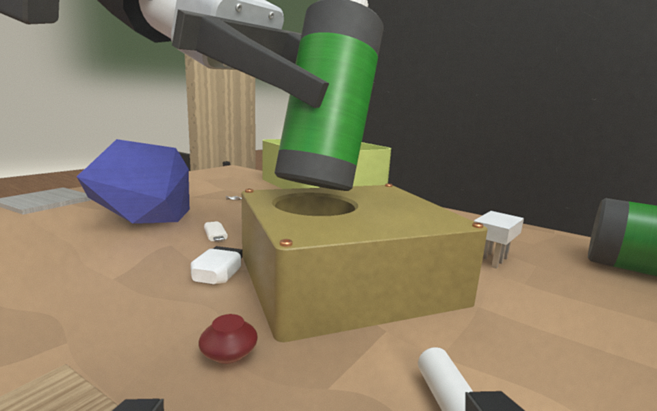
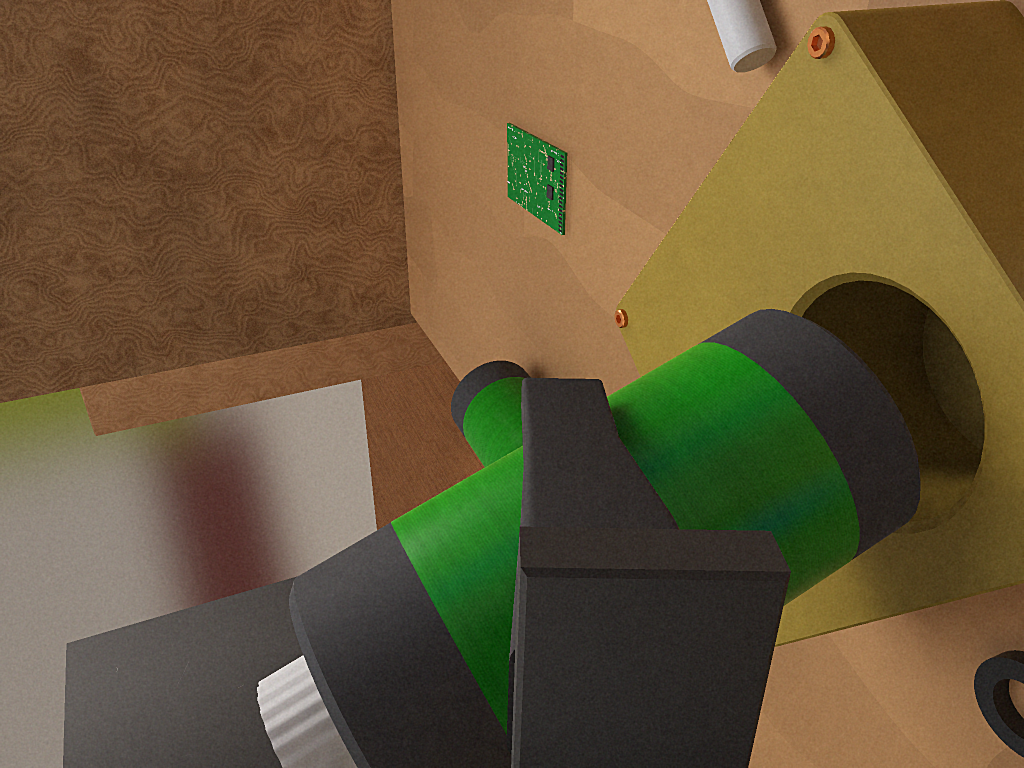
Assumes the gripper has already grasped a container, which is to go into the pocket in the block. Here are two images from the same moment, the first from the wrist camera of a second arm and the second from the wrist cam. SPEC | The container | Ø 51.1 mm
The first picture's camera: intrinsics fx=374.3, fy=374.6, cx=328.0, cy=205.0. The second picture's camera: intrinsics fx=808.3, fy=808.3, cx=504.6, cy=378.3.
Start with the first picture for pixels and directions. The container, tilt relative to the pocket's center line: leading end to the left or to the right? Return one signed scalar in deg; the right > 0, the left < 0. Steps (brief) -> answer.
Leading end at (312, 183)
50 mm back along its center line: (327, 107)
If it were straight, that would be at (316, 103)
The difference has a component of 12.1 px to the right
At about 1.6 px/mm, that's 12.1 / 1.6 = 7.6 mm
Its back end leans asin(7.6 / 50) = 9° that way, so its leading end points to the left
=> -9

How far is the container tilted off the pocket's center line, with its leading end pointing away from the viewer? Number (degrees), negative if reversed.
-16
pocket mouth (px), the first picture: (315, 203)
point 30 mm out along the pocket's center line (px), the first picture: (317, 157)
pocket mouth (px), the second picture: (865, 404)
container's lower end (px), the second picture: (824, 415)
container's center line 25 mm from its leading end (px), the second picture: (726, 476)
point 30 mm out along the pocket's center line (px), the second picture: (750, 436)
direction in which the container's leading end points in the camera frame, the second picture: [0.86, -0.48, 0.19]
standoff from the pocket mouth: 12.8 mm
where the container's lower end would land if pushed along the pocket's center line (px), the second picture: (872, 401)
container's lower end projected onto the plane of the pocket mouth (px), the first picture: (312, 203)
